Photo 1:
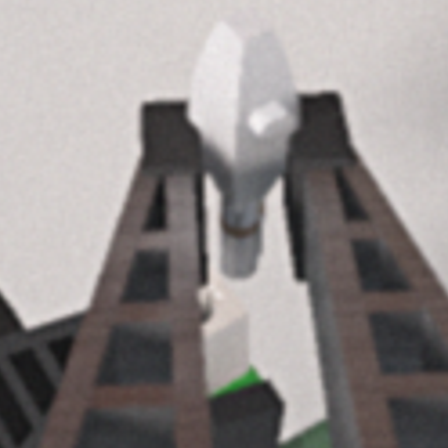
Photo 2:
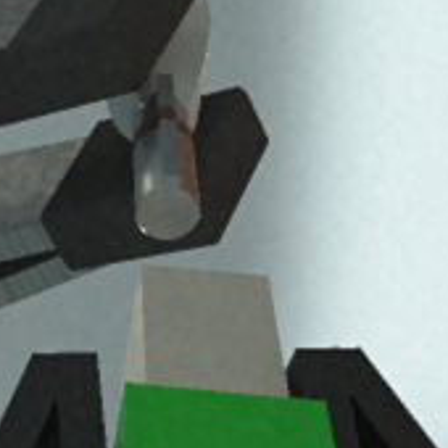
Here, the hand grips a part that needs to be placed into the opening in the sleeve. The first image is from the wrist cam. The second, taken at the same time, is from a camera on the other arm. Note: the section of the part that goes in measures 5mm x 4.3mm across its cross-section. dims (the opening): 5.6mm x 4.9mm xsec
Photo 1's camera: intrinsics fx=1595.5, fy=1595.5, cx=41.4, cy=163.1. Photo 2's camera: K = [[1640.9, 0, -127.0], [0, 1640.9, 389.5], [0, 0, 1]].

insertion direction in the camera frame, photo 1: [0.10, 0.59, 0.80]
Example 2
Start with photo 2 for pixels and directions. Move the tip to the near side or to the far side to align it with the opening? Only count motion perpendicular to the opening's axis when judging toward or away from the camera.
far side
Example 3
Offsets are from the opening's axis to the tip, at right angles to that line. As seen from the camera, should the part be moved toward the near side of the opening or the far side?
far
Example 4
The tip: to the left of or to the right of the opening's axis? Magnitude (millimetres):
left, 1.0 mm
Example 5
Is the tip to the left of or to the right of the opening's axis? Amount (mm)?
left, 1.0 mm
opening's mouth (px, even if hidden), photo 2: (192, 331)
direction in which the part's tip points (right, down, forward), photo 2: [-0.11, 0.59, -0.80]
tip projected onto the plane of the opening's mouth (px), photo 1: (238, 299)
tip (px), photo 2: (167, 213)
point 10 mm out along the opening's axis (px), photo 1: (191, 259)
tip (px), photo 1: (238, 264)
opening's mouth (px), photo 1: (193, 306)
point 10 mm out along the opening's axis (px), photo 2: (185, 255)
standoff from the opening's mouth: 7.2 mm
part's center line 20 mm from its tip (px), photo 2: (158, 84)
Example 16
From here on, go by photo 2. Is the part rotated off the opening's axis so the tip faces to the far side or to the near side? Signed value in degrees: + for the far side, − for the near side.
+1.4
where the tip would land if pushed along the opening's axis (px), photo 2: (171, 267)
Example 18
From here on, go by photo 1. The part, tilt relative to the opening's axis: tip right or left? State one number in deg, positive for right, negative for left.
-1.2
